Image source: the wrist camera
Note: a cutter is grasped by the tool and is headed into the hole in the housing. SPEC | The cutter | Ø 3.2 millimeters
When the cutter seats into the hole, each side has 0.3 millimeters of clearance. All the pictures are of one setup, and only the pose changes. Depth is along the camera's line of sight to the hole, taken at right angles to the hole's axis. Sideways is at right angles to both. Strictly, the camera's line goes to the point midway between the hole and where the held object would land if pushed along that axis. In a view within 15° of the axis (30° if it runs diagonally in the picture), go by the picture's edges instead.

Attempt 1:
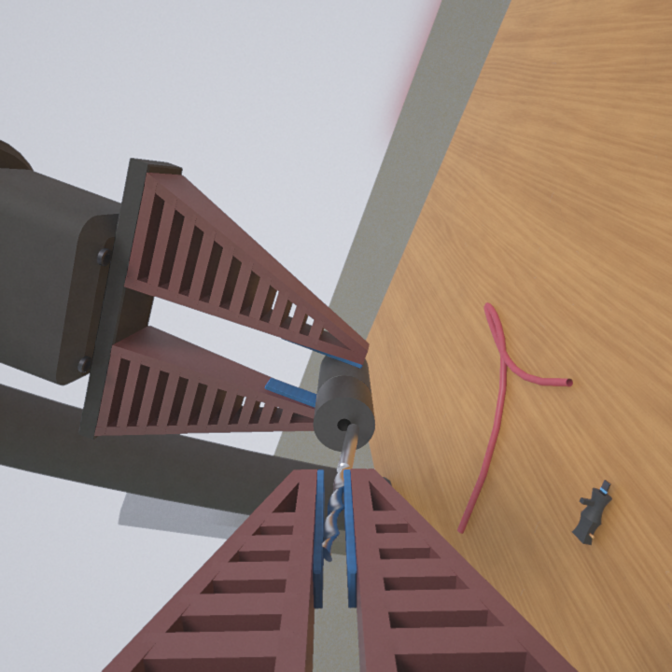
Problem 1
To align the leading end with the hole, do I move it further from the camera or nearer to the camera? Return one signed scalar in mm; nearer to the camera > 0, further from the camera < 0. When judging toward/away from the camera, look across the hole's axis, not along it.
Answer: 0.2
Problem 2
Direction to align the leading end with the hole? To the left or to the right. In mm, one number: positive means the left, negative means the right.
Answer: 2.4
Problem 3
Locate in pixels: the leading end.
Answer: [353, 429]
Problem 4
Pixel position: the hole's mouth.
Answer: [344, 425]
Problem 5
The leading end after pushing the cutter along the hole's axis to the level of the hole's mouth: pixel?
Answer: [353, 425]
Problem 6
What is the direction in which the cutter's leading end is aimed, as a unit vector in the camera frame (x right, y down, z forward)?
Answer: [0.12, -0.21, 0.97]
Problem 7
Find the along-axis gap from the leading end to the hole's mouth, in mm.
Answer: 1.8 mm

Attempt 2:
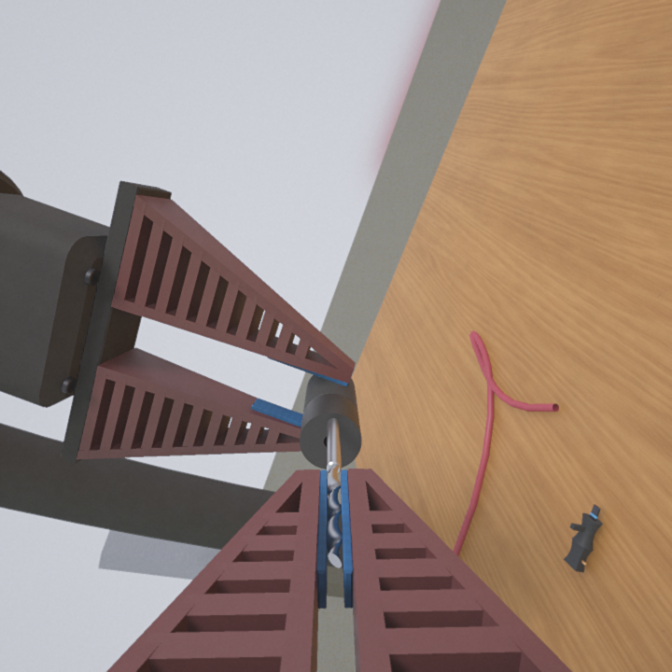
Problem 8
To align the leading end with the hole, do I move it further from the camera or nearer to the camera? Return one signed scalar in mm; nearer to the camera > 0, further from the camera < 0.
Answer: -5.4
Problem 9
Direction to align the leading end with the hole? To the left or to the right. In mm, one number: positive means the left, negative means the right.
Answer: 0.8
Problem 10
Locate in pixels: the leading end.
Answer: [333, 423]
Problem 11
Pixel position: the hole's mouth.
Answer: [330, 441]
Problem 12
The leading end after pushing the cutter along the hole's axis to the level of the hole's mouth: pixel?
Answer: [333, 423]
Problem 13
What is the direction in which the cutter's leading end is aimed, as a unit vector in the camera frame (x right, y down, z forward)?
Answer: [-0.01, -0.26, 0.97]
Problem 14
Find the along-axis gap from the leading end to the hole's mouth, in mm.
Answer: 0.1 mm

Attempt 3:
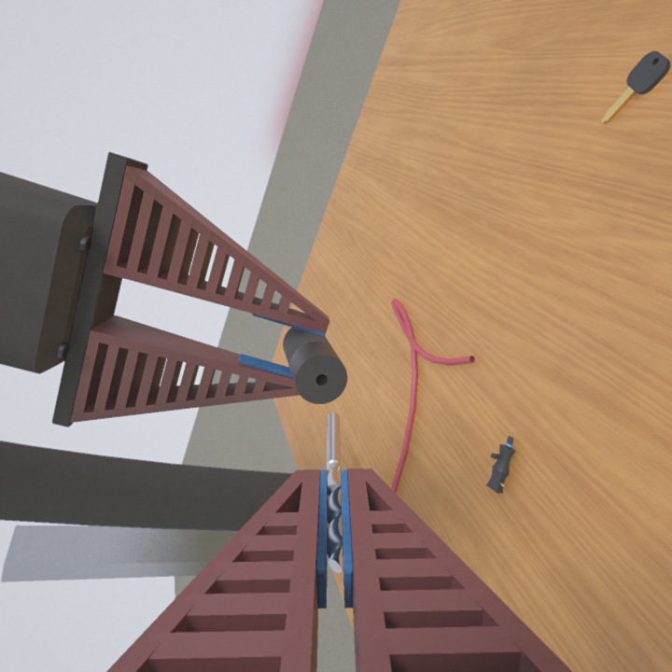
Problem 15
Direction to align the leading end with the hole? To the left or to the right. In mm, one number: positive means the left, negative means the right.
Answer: -1.5
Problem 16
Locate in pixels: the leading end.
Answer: [333, 417]
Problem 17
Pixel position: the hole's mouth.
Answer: [321, 379]
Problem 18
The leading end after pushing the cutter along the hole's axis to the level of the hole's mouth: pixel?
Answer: [316, 380]
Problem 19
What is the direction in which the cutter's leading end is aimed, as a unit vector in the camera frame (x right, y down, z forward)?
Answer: [-0.01, -0.31, 0.95]
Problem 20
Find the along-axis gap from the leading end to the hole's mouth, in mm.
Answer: 25.2 mm

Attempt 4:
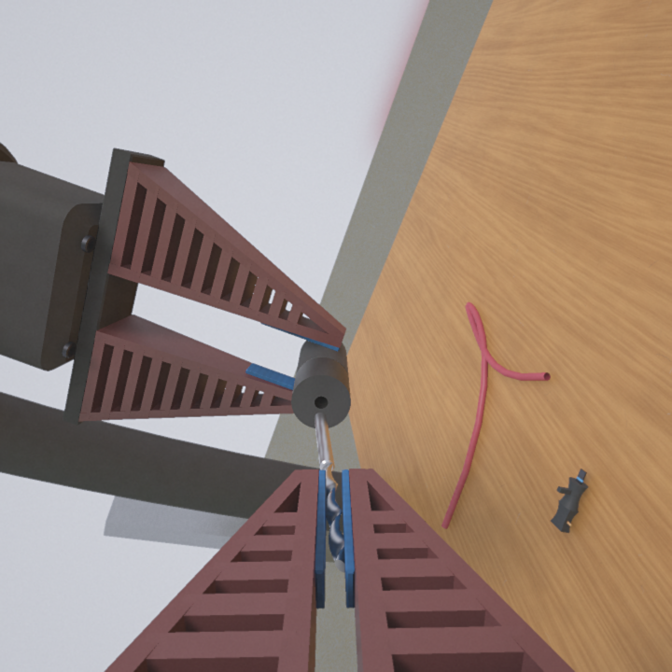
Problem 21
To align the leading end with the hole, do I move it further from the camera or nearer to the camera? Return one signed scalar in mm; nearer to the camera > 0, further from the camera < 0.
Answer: 0.2
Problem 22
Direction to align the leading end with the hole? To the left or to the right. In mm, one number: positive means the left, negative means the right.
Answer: 0.0
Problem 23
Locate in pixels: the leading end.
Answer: [320, 417]
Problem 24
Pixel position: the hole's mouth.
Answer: [321, 402]
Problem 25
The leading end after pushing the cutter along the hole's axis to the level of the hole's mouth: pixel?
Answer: [320, 403]
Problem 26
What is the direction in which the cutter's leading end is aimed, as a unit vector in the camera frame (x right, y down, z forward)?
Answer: [-0.10, -0.31, 0.94]
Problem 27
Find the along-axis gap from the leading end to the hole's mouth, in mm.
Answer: 8.3 mm

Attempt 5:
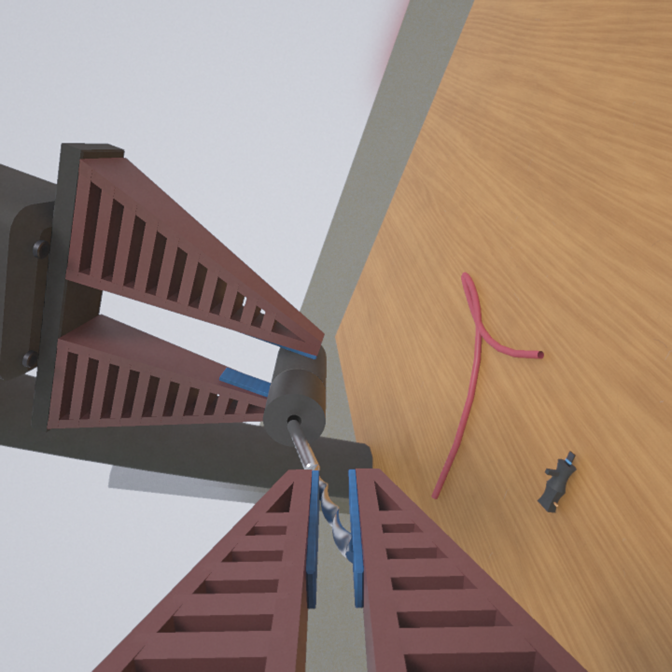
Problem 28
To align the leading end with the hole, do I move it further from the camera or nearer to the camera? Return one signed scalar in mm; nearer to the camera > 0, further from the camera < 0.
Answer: 0.1
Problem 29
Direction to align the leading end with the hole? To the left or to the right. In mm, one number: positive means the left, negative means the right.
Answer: -0.2
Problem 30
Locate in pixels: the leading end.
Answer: [293, 425]
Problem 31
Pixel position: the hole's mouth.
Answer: [294, 421]
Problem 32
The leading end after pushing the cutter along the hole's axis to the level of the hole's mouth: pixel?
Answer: [293, 421]
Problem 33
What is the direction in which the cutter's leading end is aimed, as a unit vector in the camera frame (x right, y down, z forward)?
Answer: [-0.27, -0.25, 0.93]
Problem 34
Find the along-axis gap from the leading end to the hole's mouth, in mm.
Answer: 1.9 mm

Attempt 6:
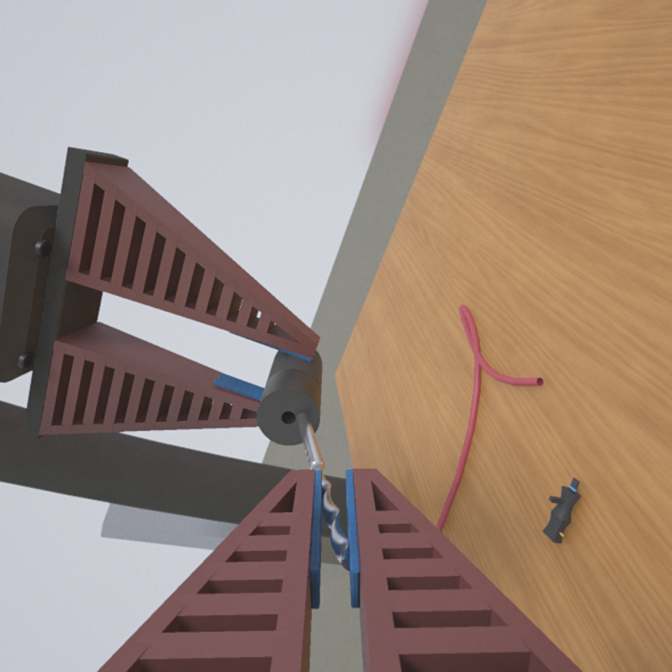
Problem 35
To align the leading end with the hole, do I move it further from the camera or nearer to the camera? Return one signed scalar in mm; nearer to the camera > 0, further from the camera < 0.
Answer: -0.8
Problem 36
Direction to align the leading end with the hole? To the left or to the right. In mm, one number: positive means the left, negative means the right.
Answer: 3.6
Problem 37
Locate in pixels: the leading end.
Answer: [302, 417]
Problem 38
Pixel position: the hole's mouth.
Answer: [288, 417]
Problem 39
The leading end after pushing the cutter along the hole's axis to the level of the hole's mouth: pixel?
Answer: [302, 417]
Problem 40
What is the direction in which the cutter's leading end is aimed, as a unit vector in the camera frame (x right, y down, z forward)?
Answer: [-0.21, -0.31, 0.93]
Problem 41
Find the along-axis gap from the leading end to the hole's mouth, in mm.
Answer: 0.4 mm
